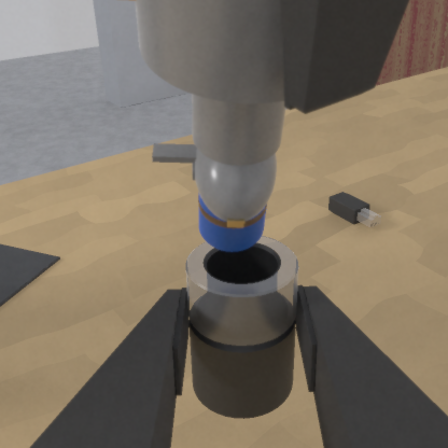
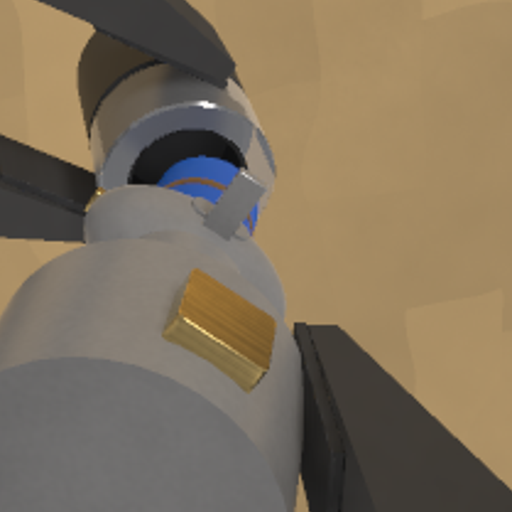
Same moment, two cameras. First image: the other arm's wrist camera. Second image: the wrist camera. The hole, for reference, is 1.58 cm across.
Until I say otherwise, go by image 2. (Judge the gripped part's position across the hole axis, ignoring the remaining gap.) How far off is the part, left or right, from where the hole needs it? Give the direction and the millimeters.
1.5 mm right

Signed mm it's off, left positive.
-1.5 mm

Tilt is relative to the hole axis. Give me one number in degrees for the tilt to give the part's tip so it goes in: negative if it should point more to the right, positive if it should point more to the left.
+15.2°

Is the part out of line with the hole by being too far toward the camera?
Yes

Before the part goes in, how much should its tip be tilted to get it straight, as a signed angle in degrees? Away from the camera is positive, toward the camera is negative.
-13.2°

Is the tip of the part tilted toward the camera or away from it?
away

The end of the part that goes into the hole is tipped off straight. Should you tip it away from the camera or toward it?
toward
